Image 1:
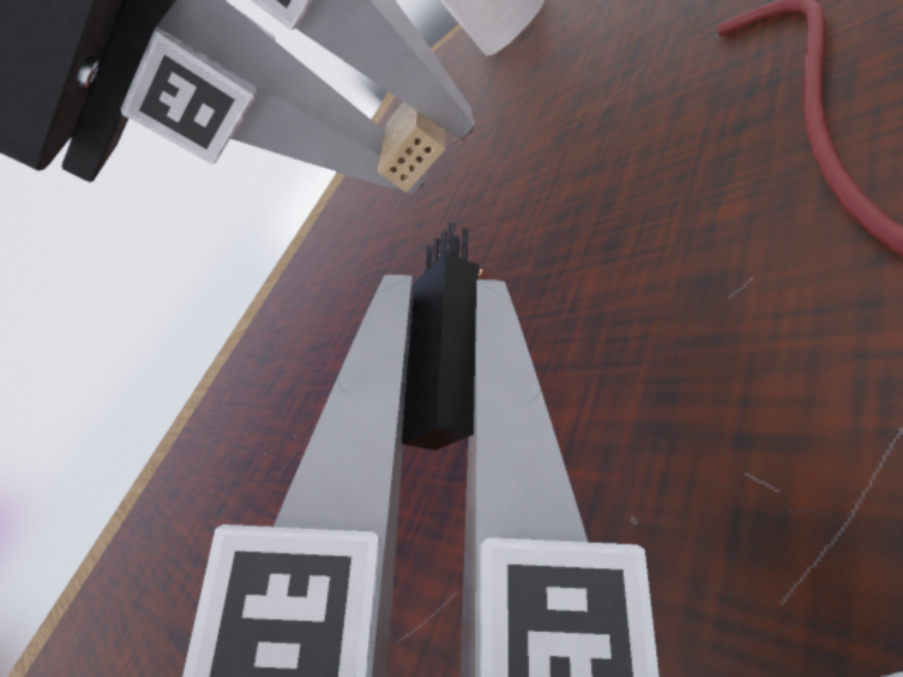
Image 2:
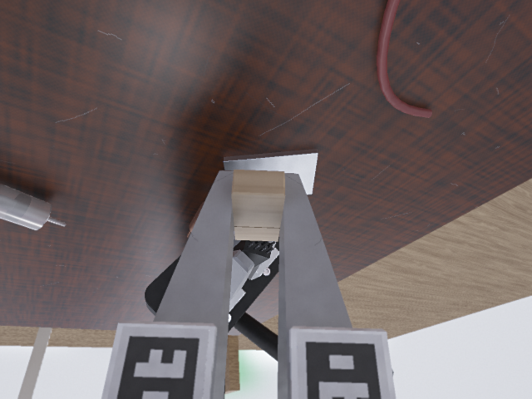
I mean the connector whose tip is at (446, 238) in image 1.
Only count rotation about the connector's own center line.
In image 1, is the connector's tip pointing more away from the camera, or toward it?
away

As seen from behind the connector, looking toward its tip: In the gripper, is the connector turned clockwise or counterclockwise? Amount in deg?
clockwise, 28 degrees
